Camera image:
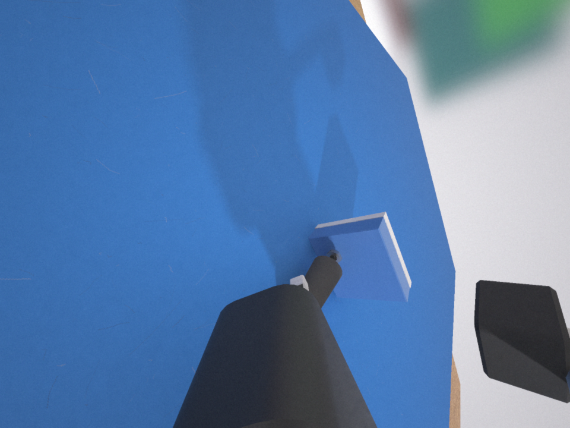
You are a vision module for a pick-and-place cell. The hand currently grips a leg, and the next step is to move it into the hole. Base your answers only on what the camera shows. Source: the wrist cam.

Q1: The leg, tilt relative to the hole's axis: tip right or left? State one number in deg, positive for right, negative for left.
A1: 0

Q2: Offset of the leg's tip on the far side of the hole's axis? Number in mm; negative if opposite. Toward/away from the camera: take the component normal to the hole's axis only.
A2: 0

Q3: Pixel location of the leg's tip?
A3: (333, 257)

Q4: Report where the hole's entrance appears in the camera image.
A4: (333, 257)

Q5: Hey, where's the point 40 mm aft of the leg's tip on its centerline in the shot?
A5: (314, 290)

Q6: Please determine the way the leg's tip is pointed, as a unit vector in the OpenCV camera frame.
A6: [0.51, -0.47, 0.72]

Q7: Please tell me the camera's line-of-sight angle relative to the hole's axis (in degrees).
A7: 45 degrees

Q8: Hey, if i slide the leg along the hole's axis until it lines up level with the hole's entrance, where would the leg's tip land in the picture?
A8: (333, 257)

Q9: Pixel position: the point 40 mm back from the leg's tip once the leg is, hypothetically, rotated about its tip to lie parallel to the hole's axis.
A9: (314, 290)
